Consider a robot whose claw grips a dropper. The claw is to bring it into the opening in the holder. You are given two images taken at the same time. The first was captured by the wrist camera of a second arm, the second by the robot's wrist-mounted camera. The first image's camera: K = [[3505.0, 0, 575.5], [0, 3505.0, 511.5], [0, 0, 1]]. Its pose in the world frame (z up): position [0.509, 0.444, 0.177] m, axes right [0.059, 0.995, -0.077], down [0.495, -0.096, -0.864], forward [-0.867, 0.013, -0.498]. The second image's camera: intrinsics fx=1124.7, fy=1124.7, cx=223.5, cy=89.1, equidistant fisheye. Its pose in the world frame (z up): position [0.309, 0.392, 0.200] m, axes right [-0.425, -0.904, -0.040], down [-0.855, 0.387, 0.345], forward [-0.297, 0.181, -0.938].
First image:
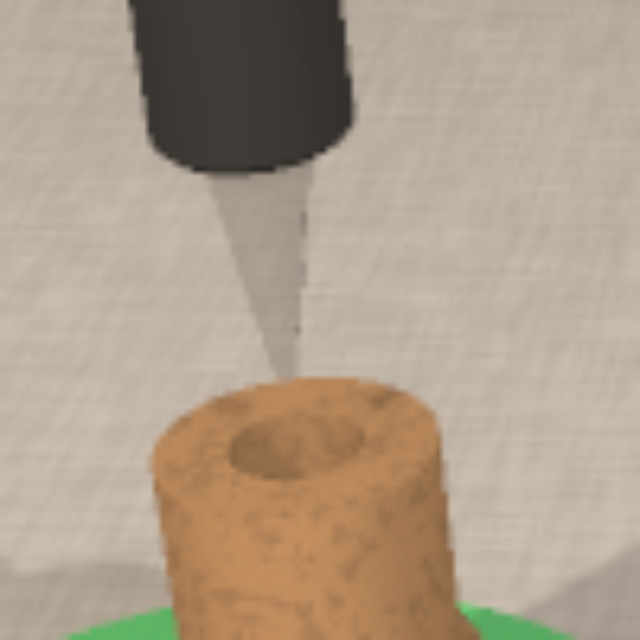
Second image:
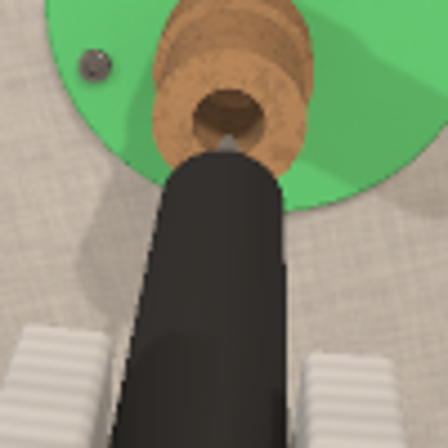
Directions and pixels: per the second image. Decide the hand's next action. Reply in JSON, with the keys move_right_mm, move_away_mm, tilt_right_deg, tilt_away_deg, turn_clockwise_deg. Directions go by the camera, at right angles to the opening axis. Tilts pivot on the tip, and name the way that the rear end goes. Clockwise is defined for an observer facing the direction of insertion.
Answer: {"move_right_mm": -0.2, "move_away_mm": -0.2, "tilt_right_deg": 0, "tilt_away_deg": 0, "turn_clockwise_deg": 0}
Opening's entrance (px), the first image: [295, 445]
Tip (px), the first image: [285, 374]
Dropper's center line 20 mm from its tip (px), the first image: [255, 152]
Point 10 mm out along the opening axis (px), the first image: [281, 338]
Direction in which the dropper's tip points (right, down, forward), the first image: [0.08, 0.86, 0.50]
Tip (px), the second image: [228, 140]
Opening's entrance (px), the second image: [228, 123]
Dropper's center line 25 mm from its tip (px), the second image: [221, 215]
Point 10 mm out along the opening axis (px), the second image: [226, 148]
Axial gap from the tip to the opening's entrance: 6.5 mm
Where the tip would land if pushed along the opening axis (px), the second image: [229, 124]
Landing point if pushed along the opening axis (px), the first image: [294, 444]
